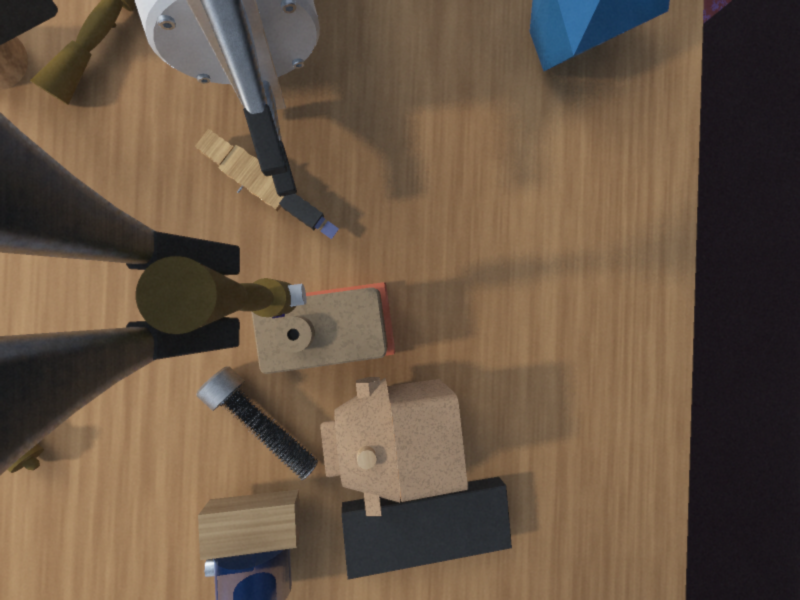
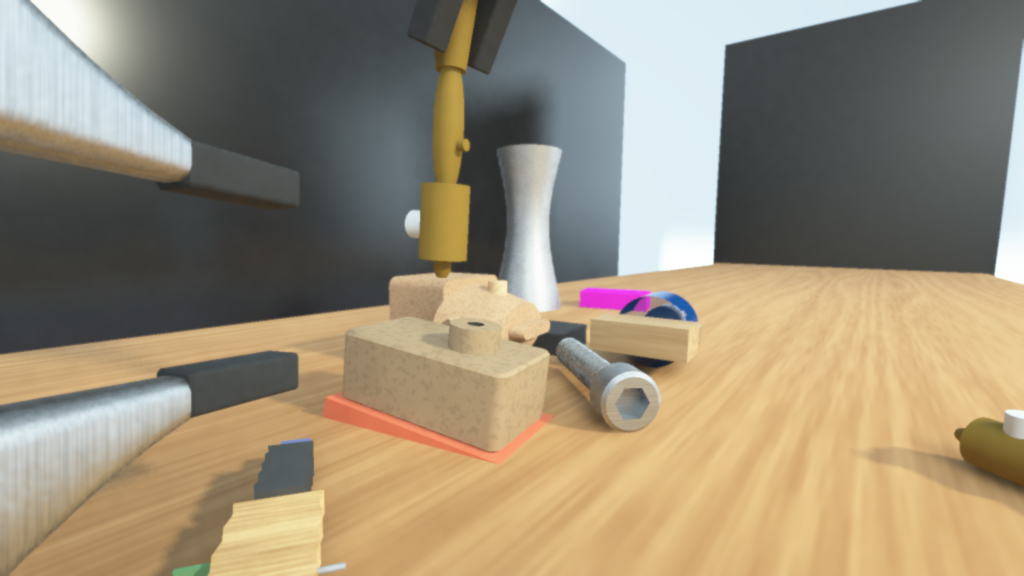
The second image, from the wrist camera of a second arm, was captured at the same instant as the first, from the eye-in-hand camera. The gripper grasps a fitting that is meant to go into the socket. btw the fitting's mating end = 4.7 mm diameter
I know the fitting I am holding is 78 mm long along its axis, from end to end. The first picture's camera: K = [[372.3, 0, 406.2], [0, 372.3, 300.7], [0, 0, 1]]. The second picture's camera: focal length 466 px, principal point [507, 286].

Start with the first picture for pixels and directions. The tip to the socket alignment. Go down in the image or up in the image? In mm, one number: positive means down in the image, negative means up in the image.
15.2
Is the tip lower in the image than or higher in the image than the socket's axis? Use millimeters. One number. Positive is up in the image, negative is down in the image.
15.2
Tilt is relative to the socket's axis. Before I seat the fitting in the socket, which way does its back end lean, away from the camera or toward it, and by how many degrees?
Toward the camera, by 2.8 degrees.
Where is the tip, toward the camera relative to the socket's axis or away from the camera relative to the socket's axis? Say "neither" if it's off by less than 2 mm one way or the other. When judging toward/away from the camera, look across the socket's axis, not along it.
Toward
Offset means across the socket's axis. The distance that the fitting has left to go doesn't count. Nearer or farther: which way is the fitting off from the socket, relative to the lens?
Nearer
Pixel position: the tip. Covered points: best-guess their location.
[284, 298]
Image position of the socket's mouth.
[293, 334]
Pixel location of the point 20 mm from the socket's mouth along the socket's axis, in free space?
[278, 339]
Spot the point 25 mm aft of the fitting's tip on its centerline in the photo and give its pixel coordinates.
[265, 297]
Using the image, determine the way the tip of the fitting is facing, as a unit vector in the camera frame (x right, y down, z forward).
[-0.08, 0.00, 1.00]
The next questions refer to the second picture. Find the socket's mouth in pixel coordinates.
[475, 324]
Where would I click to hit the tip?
[441, 277]
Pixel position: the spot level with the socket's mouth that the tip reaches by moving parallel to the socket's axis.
[437, 330]
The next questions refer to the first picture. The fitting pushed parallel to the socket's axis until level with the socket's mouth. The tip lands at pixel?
[294, 298]
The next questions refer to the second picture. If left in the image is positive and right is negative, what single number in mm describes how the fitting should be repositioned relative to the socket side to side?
-10.7 mm
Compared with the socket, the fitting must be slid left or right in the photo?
Right
